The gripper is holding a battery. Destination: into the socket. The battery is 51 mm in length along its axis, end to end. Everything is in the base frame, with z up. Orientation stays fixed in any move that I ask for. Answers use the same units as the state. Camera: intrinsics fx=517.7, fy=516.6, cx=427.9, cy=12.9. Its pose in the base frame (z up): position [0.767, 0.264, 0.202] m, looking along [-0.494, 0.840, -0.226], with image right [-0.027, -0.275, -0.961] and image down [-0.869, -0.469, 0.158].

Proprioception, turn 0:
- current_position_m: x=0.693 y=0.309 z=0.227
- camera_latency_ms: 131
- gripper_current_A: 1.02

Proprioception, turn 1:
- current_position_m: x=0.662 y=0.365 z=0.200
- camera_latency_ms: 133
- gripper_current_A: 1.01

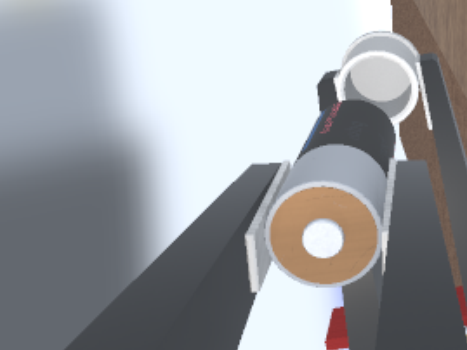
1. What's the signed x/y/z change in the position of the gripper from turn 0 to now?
x=-0.031 y=0.056 z=-0.027
